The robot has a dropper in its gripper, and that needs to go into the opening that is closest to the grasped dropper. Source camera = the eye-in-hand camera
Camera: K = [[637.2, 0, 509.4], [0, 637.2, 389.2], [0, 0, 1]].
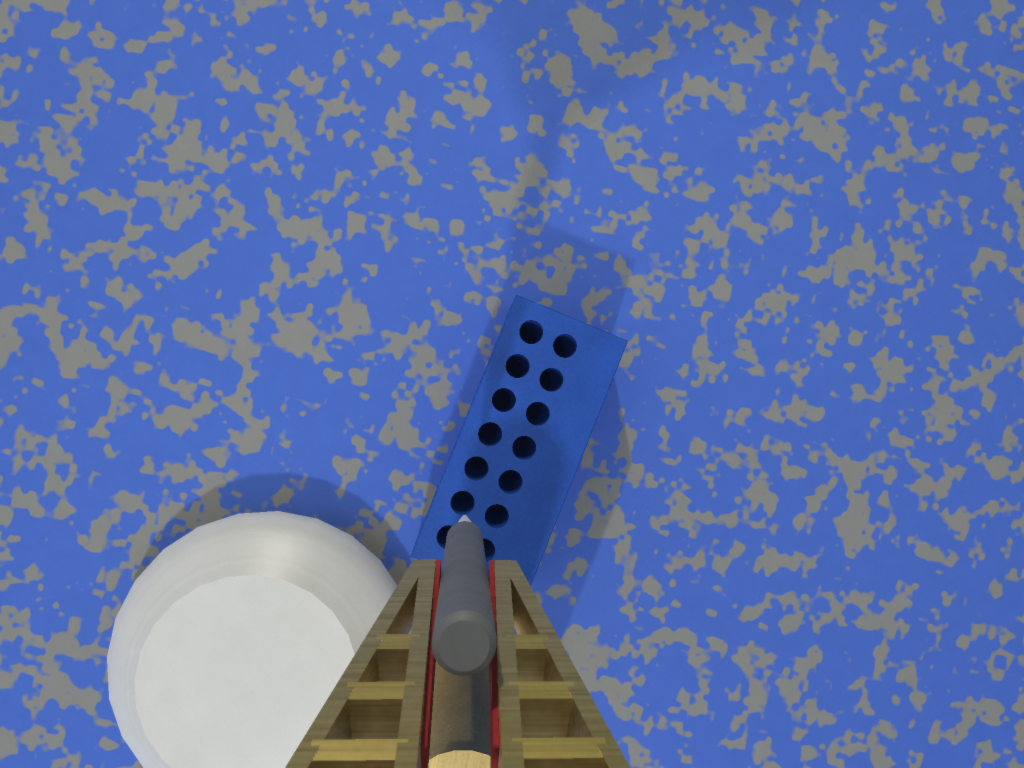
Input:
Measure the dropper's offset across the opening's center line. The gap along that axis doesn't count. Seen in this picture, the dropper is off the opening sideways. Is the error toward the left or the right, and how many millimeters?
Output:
Toward the right, 0.9 mm
